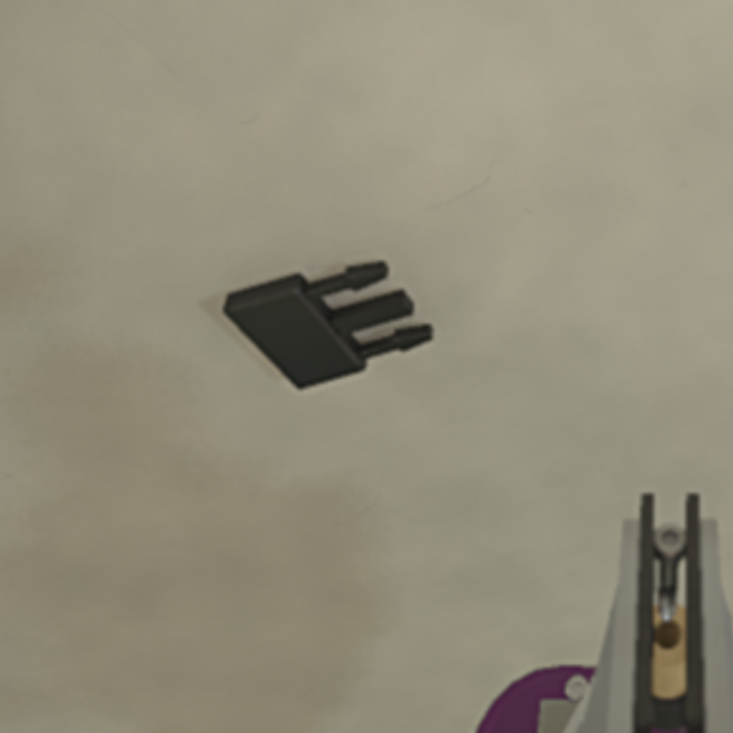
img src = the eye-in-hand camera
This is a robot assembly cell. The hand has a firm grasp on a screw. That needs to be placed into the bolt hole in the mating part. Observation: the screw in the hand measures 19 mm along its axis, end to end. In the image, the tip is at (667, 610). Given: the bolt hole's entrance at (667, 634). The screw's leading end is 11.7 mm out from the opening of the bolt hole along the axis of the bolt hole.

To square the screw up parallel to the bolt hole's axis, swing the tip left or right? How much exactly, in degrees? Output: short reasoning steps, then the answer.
Tip at (667, 610)
10 mm back along its center line: (668, 573)
If it were straight, that would be at (667, 578)
The difference has a component of 1.5 px right
At about 7.09 px/mm, that's 1.5 / 7.09 = 0.2 mm
Its back end leans asin(0.2 / 10) = 1° that way, so its tip points left
So: right, 1 deg
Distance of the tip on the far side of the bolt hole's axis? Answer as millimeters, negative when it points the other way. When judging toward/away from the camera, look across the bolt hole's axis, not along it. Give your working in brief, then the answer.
Tip at (667, 610), bolt hole at (667, 634)
Gap along the axis ≈ 11.7 mm
Pushed straight in, it lands at (667, 643)
Its miss has a component of 9.3 px towards the camera
Scale that way ≈ 6.99 px/mm
Offset = 9.3 / 6.99 = 1.3 mm
So: -1.3
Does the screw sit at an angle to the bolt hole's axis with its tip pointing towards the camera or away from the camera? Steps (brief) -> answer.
Tip at (667, 610)
10 mm back along its center line: (668, 573)
If it were straight, that would be at (667, 578)
The difference has a component of 5.3 px away from the camera
At about 7.33 px/mm, that's 5.3 / 7.33 = 0.7 mm
Its back end leans asin(0.7 / 10) = 4° that way, so its tip points towards the camera
So: towards
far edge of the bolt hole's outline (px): (667, 618)
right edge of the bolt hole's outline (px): (682, 633)
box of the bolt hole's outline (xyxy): [653, 618, 681, 649]
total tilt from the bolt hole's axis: 4 deg
